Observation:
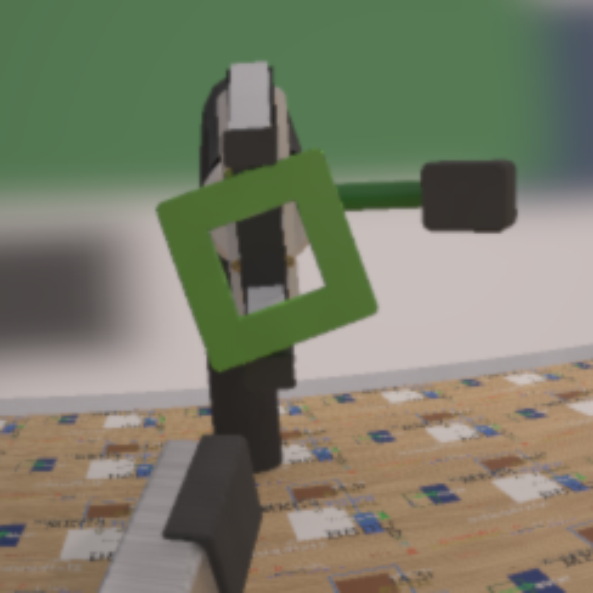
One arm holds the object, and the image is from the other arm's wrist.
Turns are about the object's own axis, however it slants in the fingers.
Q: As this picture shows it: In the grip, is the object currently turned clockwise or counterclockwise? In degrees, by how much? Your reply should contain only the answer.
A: 15° counterclockwise
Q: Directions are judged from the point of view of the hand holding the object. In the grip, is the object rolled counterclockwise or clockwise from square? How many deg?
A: 15° clockwise
